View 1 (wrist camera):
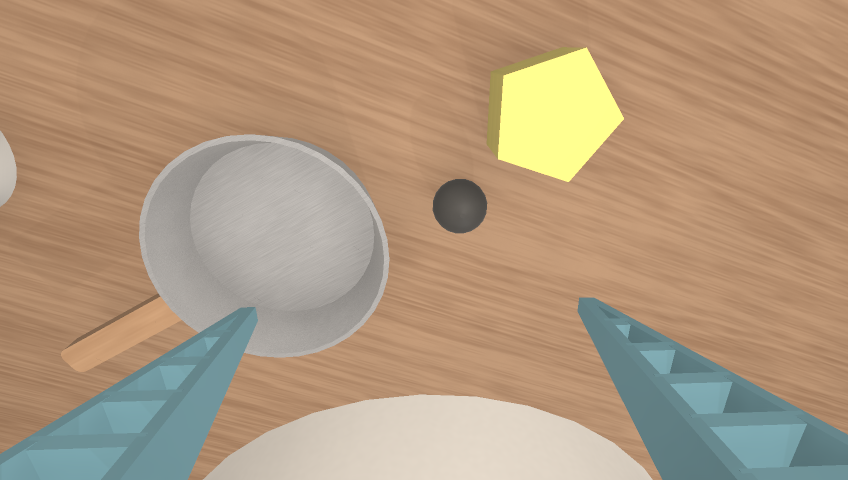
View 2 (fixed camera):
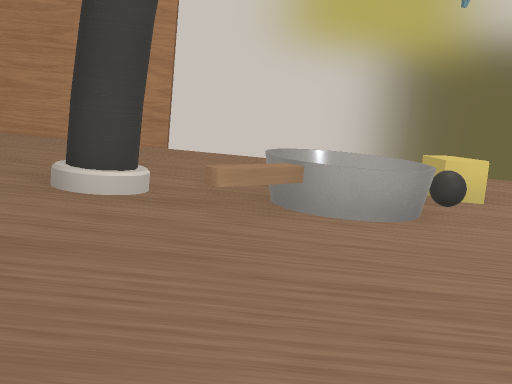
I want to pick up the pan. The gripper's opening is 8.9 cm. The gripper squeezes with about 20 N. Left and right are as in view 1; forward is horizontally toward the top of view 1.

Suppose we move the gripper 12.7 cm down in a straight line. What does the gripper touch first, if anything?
Nothing
